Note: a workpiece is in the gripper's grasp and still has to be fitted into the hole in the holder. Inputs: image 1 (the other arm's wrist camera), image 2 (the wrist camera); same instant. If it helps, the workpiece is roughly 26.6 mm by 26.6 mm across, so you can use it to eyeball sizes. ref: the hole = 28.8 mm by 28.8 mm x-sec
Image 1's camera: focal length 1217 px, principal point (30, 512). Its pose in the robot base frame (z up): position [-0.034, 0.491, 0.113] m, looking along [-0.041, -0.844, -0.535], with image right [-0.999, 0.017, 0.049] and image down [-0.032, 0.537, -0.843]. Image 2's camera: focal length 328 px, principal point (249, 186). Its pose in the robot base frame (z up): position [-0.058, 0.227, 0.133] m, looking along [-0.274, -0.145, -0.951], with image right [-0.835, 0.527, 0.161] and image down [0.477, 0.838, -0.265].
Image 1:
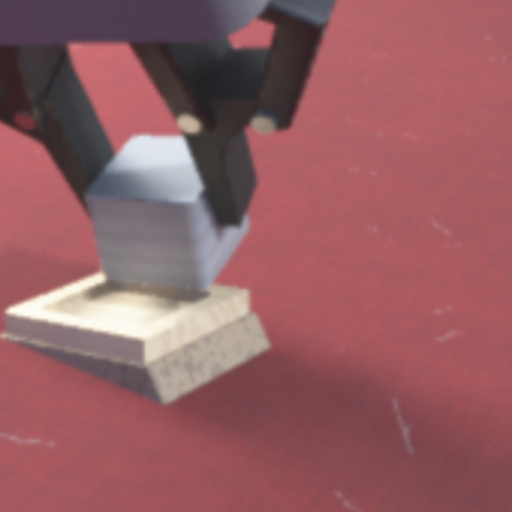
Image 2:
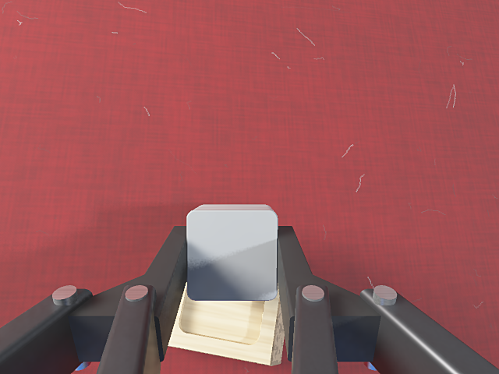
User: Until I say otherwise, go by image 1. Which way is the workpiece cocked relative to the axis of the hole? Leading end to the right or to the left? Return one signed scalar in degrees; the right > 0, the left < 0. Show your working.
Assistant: Leading end at (176, 252)
20 mm back along its center line: (162, 174)
If it were straight, that would be at (174, 163)
The difference has a component of 12.5 px to the left
At about 4.57 px/mm, that's 12.5 / 4.57 = 2.7 mm
Its back end leans asin(2.7 / 20) = 8° that way, so its leading end points to the right
Answer: 8
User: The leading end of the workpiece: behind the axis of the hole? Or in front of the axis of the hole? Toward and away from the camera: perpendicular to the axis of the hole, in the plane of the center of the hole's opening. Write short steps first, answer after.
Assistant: Leading end at (176, 252), hole at (126, 300)
Gap along the axis ≈ 6.3 mm
Pushed straight in, it lands at (176, 279)
Its miss has a component of 18.9 px away from the viewer
Scale that way ≈ 1.25 px/mm
Offset = 18.9 / 1.25 = 15.1 mm
Answer: Behind
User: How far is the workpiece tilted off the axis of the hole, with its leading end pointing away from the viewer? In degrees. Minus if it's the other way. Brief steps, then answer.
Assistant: If it were straight, the workpiece would be seen about 75° from end-on
It's seen about 59° from end-on
Its back end leans 75 - 59 = 16° toward the viewer, so its leading end points away from the viewer
Answer: 16
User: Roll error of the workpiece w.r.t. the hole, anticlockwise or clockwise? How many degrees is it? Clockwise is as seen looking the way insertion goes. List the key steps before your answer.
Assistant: Across its leading end, its midline runs from (124, 248) to (230, 257)
Matched to the hole, that would run from (129, 242) to (225, 262)
So it's rolled about 10° anticlockwise
Answer: 10° anticlockwise
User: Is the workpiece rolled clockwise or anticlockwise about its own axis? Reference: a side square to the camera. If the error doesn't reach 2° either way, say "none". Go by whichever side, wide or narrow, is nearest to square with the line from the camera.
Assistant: Clockwise
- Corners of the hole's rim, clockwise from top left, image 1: (35, 308), (114, 276), (217, 292), (139, 328)
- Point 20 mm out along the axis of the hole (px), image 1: (123, 210)
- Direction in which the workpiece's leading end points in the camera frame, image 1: [0.23, 0.71, 0.66]
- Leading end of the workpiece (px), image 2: (234, 241)
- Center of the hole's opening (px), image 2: (225, 296)
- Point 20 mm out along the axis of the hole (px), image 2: (220, 297)
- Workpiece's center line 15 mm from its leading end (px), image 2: (233, 250)
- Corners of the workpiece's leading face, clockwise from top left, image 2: (197, 204), (272, 204), (271, 278), (197, 278)
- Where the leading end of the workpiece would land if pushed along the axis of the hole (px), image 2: (235, 243)
